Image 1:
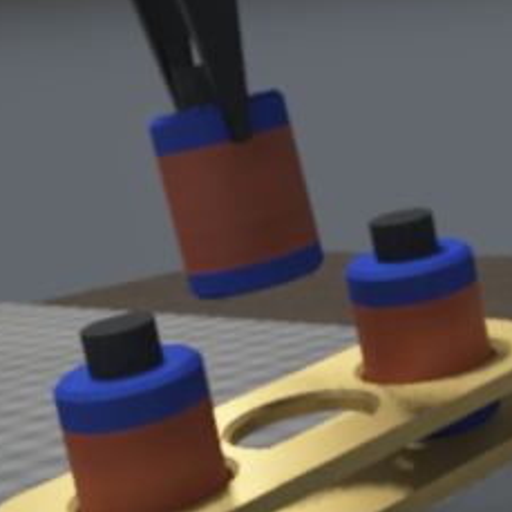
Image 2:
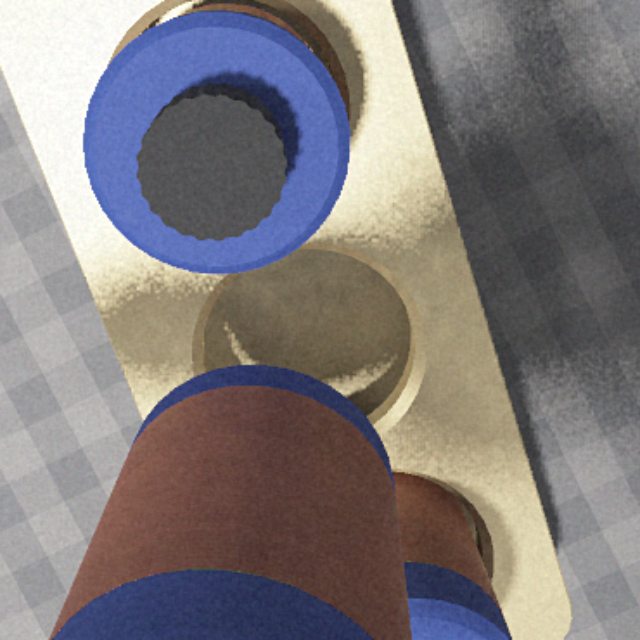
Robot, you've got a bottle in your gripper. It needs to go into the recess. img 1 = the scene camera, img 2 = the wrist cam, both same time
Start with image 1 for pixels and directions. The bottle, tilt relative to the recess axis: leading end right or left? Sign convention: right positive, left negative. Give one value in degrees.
+2
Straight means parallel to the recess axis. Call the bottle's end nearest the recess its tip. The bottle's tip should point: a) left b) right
a
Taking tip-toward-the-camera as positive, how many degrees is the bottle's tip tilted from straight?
5 degrees
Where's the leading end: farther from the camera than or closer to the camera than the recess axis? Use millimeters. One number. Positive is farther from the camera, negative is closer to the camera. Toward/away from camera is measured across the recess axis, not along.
+9.3
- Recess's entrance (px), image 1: (300, 417)
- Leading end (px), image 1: (259, 281)
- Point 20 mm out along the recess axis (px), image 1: (287, 352)
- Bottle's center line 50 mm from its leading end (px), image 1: (217, 115)
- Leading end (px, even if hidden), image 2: (260, 478)
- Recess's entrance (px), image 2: (309, 354)
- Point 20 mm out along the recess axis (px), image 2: (316, 405)
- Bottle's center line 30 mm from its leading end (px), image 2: (237, 636)
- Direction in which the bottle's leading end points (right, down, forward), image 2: [0.10, -0.22, 0.97]
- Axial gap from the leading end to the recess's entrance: 39.9 mm
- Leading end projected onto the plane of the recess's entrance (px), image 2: (259, 358)
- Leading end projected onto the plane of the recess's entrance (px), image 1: (286, 410)
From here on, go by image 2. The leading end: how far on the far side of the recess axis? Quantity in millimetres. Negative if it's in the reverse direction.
+0.1
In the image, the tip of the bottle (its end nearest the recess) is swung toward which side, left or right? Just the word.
right
